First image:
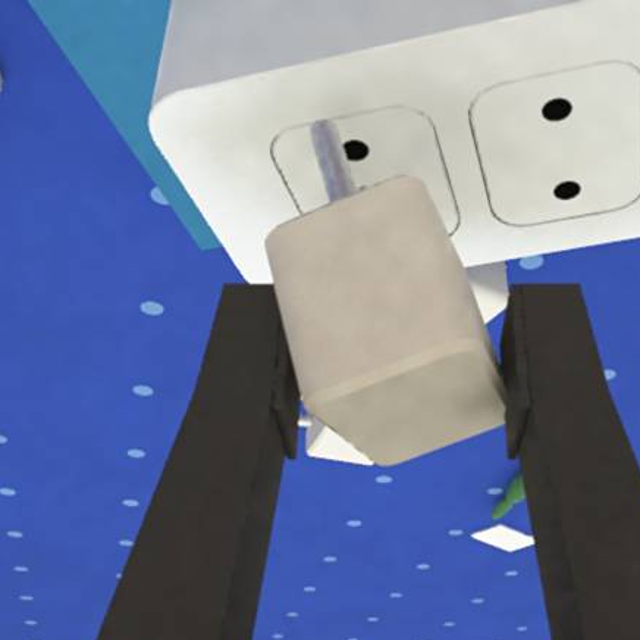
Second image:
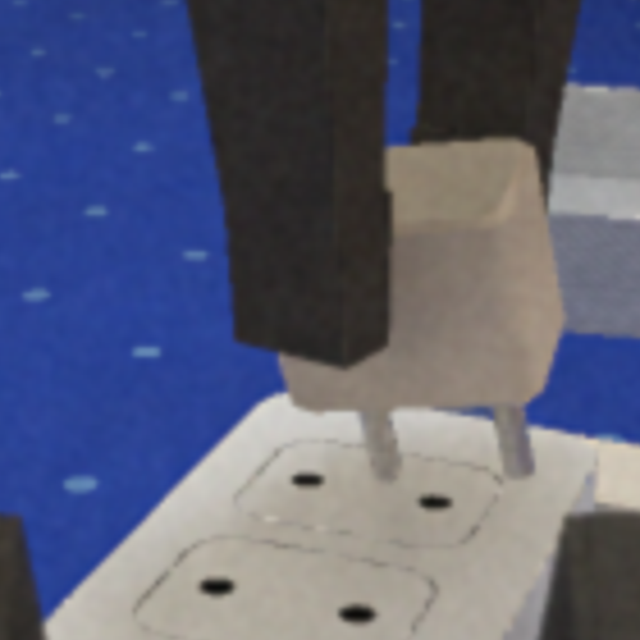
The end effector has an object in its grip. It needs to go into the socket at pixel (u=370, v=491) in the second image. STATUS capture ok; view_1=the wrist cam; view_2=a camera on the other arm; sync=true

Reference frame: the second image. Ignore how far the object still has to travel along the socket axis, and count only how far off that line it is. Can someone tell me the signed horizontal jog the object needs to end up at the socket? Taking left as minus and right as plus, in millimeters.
-11.6 mm
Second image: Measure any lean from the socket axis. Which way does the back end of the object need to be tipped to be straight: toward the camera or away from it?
The back end needs to be tipped away from the camera.
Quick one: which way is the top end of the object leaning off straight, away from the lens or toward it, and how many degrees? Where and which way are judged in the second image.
Toward the lens, 9°
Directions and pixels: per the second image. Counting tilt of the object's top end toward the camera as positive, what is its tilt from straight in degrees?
9°
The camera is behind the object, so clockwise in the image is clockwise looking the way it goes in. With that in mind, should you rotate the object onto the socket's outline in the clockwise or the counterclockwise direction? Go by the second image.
Rotate it in the clockwise direction.
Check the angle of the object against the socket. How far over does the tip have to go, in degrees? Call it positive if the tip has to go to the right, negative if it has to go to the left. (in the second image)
-13°
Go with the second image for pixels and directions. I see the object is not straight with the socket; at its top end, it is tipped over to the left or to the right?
It is tipped to the left.
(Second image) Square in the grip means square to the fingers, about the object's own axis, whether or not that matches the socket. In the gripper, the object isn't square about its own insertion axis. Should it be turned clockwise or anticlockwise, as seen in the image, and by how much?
clockwise, 16°
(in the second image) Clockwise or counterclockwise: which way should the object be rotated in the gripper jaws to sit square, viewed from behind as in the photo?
Clockwise
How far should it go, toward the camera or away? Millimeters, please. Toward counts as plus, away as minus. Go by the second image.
-2.0 mm
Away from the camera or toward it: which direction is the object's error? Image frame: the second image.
Toward the camera.
